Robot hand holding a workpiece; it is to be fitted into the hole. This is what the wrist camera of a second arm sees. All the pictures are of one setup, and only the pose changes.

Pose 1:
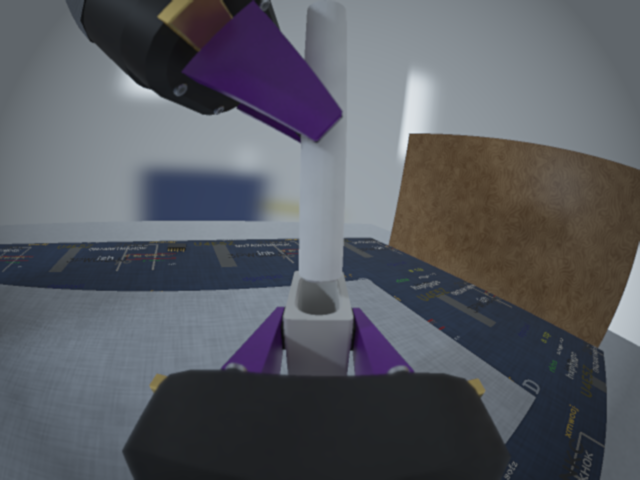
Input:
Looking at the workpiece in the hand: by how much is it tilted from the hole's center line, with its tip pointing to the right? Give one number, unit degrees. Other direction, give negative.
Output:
0

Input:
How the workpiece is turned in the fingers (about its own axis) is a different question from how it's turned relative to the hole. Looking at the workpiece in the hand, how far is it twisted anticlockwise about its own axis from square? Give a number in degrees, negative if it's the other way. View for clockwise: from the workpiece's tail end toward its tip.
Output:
0

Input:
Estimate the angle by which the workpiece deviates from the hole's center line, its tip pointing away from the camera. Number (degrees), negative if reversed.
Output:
-3

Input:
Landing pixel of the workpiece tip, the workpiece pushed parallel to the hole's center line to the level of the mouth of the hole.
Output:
x=320, y=288

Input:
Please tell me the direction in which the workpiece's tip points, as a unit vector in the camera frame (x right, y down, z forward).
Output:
[-0.02, 0.98, 0.21]

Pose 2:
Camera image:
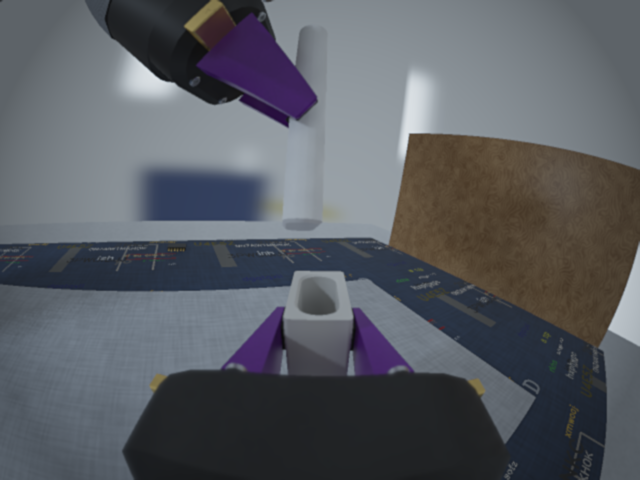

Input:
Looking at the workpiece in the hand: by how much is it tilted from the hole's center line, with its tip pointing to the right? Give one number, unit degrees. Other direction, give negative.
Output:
-2

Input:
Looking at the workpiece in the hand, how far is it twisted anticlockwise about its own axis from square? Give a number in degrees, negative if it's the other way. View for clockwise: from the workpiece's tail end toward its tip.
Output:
8

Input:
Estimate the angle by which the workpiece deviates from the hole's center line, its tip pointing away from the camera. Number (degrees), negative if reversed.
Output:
-18

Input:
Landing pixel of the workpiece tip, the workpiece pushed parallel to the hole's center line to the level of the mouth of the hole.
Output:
x=301, y=278

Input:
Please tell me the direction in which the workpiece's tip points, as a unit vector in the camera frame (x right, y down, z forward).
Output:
[-0.03, 1.00, -0.06]
